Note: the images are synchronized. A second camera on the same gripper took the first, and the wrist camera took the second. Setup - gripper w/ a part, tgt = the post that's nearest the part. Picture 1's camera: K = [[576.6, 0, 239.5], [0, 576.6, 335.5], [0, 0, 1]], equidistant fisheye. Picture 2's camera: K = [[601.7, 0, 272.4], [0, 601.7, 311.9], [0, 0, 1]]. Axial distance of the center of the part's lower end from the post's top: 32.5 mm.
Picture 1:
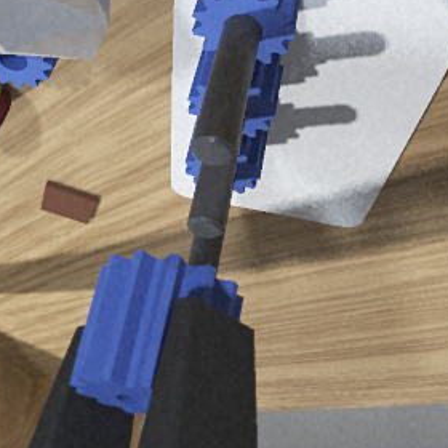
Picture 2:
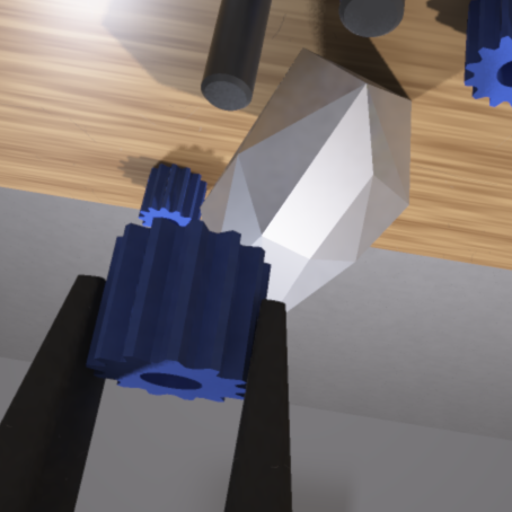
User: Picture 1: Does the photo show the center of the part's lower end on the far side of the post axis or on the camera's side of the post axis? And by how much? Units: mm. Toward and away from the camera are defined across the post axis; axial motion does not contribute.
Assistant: 1 mm to the camera's side
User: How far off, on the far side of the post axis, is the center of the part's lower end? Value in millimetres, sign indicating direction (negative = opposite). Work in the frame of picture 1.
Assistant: -1
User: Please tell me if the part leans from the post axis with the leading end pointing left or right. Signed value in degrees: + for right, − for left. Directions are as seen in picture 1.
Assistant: 1
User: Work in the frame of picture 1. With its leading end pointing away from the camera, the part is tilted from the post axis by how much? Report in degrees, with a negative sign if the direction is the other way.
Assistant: -1
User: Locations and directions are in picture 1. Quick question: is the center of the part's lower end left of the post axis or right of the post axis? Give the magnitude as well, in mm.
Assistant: 2 mm left
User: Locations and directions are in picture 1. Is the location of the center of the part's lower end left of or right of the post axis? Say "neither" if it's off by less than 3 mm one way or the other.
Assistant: neither
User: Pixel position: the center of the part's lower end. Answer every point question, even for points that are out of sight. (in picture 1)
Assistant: (172, 285)
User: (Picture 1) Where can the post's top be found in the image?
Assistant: (212, 154)
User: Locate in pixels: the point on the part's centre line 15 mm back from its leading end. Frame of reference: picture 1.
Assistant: (154, 362)
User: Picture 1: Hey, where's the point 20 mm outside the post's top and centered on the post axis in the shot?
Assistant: (194, 233)
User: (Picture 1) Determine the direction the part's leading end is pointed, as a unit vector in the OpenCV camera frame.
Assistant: [0.17, -0.93, 0.33]
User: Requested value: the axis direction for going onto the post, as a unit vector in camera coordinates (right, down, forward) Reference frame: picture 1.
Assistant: [0.15, -0.93, 0.35]
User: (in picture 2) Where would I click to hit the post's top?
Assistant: (225, 96)
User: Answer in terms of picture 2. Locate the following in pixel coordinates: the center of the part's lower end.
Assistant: (194, 256)
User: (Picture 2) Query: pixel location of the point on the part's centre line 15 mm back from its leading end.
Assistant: (179, 337)
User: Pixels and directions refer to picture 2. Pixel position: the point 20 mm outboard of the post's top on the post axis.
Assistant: (205, 186)
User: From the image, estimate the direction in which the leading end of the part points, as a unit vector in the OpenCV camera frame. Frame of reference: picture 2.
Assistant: [0.12, -0.93, 0.35]
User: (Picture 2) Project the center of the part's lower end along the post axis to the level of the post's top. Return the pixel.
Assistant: (227, 105)
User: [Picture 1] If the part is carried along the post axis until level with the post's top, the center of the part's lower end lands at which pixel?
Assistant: (203, 148)
